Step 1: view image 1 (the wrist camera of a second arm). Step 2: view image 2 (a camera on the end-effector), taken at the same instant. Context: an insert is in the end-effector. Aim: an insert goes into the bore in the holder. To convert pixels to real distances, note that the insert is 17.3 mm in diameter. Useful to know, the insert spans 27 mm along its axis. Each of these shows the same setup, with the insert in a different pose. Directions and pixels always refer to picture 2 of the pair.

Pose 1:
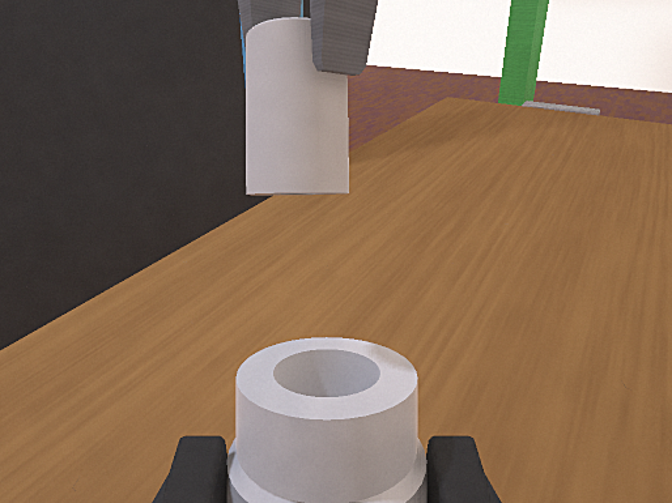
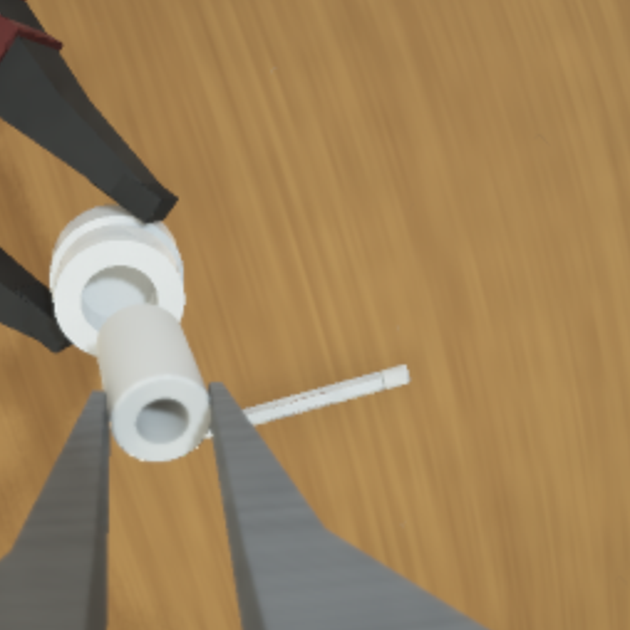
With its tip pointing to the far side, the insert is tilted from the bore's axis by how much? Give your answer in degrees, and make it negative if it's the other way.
-2.4

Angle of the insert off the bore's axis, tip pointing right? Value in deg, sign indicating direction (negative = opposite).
-4.0

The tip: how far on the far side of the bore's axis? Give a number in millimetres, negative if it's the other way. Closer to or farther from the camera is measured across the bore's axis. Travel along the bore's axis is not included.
-3.6

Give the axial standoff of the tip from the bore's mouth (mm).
29.9 mm

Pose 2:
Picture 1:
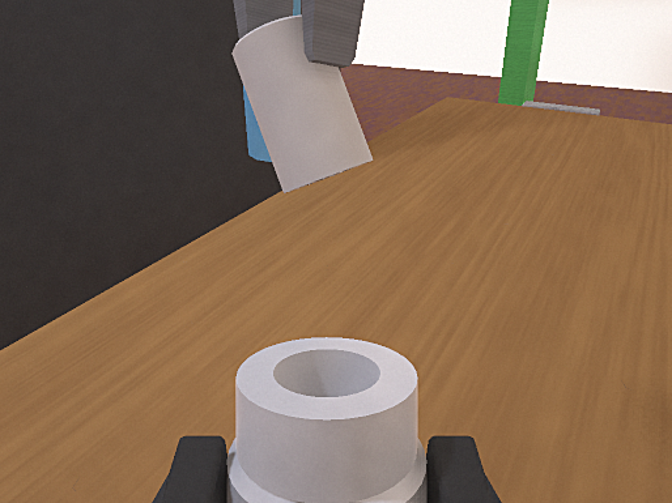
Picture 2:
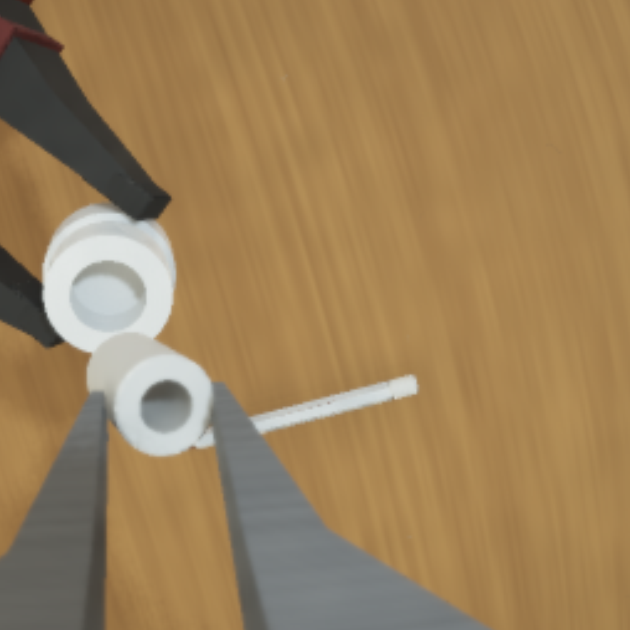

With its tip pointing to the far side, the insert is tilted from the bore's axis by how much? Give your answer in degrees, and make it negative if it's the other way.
+16.5

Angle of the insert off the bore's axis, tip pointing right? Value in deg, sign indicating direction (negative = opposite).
-12.3

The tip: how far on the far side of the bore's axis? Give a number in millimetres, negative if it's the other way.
+3.5

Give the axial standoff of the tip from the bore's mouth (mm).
32.7 mm

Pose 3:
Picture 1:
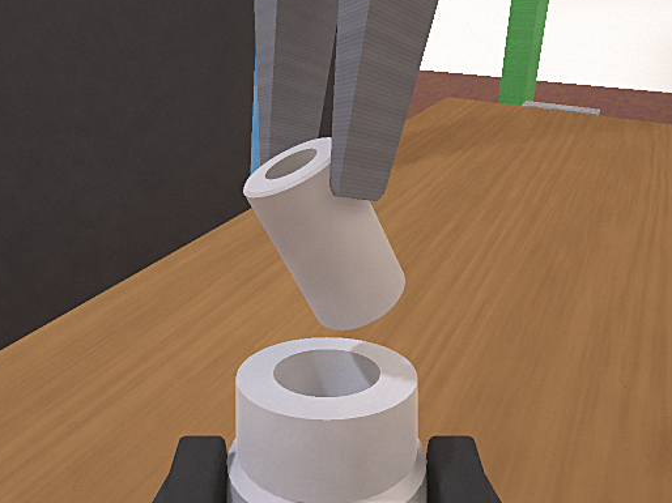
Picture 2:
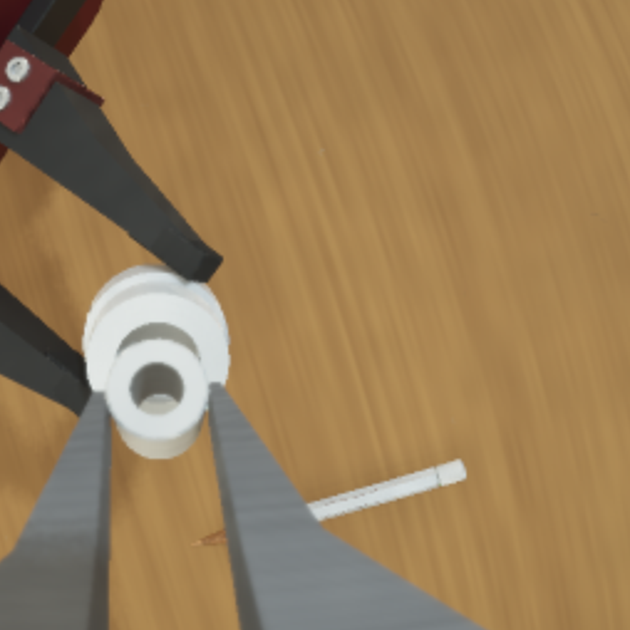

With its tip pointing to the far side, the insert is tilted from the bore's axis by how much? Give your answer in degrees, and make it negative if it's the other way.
+32.5

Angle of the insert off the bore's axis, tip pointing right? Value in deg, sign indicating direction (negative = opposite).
+0.2

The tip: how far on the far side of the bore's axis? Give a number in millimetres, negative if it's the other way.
+7.0

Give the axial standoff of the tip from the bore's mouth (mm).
12.1 mm

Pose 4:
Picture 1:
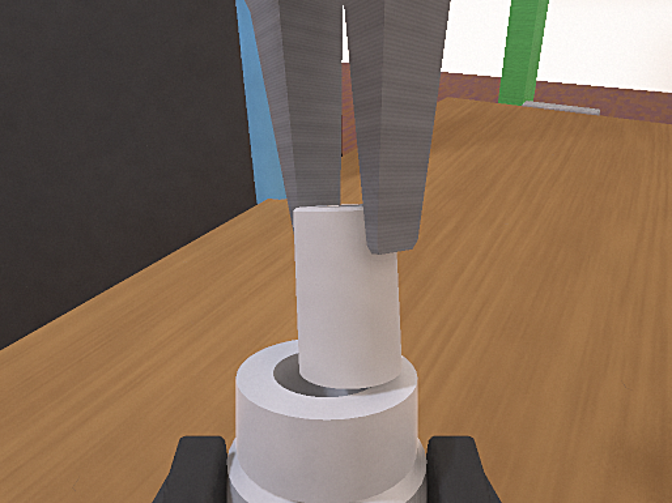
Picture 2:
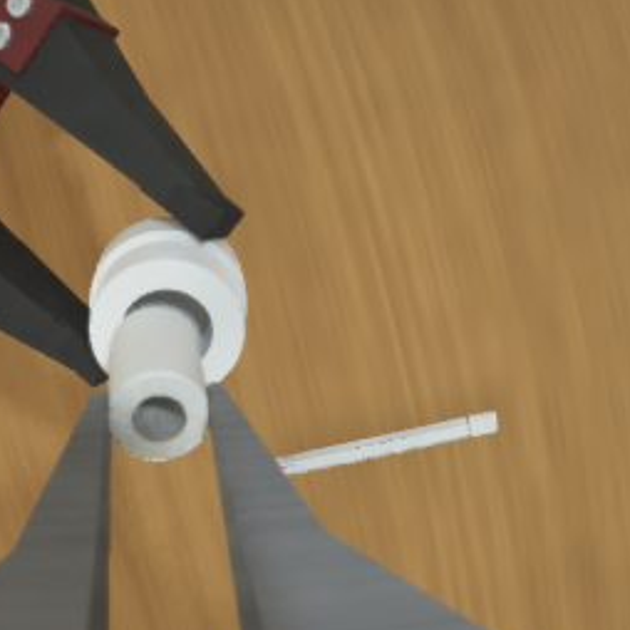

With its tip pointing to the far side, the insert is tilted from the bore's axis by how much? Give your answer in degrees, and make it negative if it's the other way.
+0.4

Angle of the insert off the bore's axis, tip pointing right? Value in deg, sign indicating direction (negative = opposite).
-3.8

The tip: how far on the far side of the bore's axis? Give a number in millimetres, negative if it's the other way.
+3.3

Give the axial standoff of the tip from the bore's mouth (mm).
0.7 mm

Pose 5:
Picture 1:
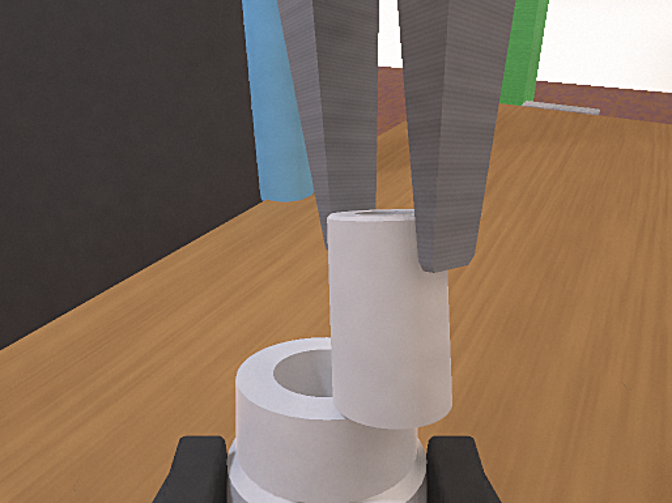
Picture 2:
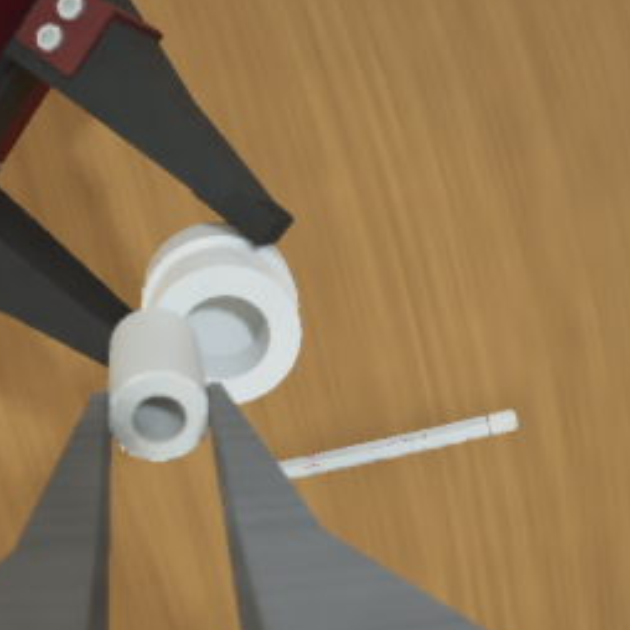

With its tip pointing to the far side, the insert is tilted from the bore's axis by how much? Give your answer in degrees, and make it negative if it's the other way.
+0.2

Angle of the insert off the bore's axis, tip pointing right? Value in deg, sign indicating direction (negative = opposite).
-2.7

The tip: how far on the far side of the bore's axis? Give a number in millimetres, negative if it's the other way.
+1.1

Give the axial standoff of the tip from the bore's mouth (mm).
0.6 mm
